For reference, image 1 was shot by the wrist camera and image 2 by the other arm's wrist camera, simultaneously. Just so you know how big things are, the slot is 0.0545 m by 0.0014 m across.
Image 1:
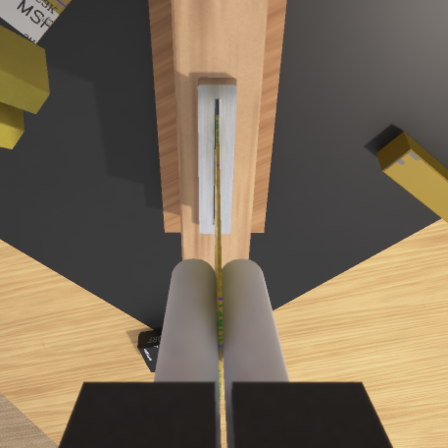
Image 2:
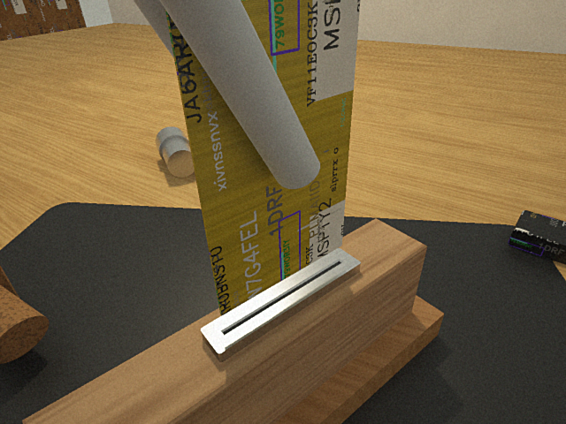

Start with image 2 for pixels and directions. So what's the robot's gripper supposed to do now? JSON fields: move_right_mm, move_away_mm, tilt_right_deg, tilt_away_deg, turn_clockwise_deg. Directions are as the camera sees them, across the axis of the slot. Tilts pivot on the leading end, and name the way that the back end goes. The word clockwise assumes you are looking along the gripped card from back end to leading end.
{"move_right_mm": 0.1, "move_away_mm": 0.1, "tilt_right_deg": 0, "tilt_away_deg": 0, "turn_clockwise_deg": 0}
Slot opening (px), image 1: [216, 167]
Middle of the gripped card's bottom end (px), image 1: [216, 181]
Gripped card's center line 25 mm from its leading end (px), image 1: [216, 232]
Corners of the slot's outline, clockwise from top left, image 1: [215, 103], [219, 103], [217, 221], [213, 221]
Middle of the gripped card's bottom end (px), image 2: [287, 277]
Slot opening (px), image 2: [287, 292]
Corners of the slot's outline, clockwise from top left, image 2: [225, 329], [337, 260], [340, 262], [227, 332]
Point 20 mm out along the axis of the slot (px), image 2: [286, 250]
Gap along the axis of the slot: 0.008 m
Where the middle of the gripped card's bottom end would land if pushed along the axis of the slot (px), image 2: [287, 293]
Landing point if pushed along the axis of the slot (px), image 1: [216, 167]
